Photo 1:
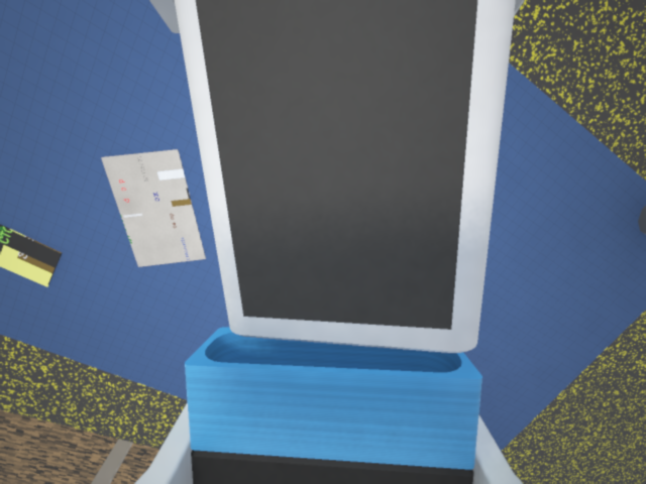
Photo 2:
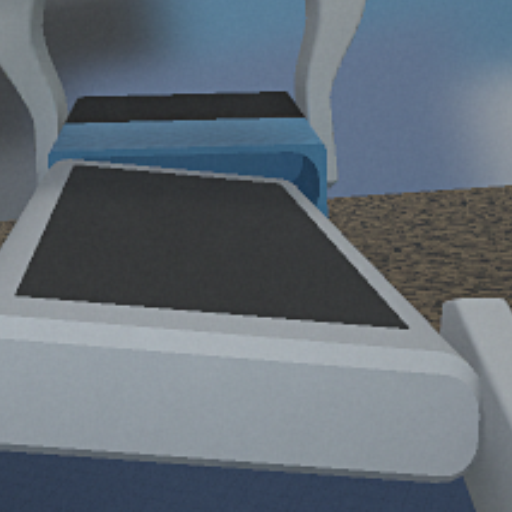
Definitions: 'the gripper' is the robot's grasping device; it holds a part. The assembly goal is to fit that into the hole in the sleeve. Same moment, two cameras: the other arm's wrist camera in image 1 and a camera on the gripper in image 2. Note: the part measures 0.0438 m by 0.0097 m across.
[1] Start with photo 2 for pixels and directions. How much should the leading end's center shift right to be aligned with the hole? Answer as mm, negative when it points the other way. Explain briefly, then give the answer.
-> Leading end at (173, 196), hole at (188, 189)
Gap along the axis ≈ 3.5 mm
Pushed straight in, it lands at (173, 188)
Its miss has a component of 15.2 px left
Scale that way ≈ 5.7 px/mm
Offset = 15.2 / 5.7 = 2.7 mm
So: 2.7
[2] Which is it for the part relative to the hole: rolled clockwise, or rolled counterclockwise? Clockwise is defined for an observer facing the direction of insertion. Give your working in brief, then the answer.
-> Across its leading end, its midline runs from (51, 185) to (292, 207)
Matched to the hole, that would run from (50, 202) to (293, 191)
So it's rolled about 8° clockwise
So: clockwise
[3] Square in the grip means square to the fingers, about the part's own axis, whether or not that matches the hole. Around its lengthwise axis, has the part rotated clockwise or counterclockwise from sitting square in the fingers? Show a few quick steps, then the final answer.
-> Across its leading end, its midline runs from (51, 185) to (292, 207)
Square in the fingers, that would run from (50, 200) to (293, 193)
So it's rolled about 7° clockwise
So: clockwise
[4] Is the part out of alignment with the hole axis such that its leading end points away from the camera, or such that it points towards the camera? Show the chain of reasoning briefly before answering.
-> Leading end at (173, 196)
50 mm back along its center line: (200, 326)
If it were straight, that would be at (176, 408)
The difference has a component of 75.7 px towards the camera
At about 10.16 px/mm, that's 75.7 / 10.16 = 7.5 mm
Its back end leans asin(7.5 / 50) = 9° that way, so its leading end points away from the camera
So: away
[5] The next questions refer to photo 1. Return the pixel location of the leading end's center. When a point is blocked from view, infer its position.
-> (344, 331)
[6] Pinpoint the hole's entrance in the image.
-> (329, 348)
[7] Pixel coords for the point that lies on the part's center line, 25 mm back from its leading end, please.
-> (338, 195)
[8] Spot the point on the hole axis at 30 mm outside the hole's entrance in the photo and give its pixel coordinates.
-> (331, 185)
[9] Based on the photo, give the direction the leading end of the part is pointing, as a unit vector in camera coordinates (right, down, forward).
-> [0.06, 0.96, 0.28]
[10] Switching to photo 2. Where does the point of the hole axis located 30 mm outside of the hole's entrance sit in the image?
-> (194, 279)
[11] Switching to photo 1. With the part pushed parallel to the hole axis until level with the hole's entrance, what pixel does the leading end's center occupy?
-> (344, 349)
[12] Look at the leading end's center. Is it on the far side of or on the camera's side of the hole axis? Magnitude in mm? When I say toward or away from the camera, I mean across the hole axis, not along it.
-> 0.2 mm to the camera's side
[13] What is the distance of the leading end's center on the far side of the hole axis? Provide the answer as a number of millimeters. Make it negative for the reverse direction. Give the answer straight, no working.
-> -0.2
